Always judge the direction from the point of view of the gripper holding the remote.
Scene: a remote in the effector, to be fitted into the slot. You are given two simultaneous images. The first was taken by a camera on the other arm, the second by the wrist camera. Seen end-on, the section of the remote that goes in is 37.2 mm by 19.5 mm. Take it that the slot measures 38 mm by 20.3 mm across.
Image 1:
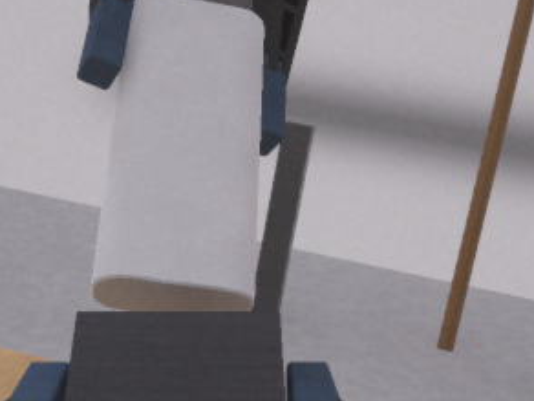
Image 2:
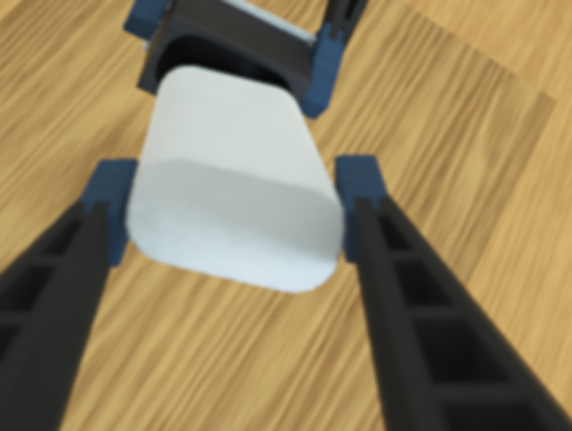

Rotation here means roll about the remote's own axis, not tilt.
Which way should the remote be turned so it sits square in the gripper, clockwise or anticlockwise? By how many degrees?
anticlockwise, 16°
